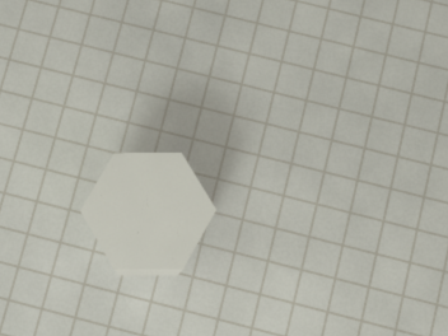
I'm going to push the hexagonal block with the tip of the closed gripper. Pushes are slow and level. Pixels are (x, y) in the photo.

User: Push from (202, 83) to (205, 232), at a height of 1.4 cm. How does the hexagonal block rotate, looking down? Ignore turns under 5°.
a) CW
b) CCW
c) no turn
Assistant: a
